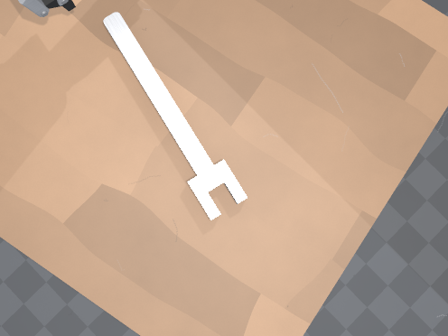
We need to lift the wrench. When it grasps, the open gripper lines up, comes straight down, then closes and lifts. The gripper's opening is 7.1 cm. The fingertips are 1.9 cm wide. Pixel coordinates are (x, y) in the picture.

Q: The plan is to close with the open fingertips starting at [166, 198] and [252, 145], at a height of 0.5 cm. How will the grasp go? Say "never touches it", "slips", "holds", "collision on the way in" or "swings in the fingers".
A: holds
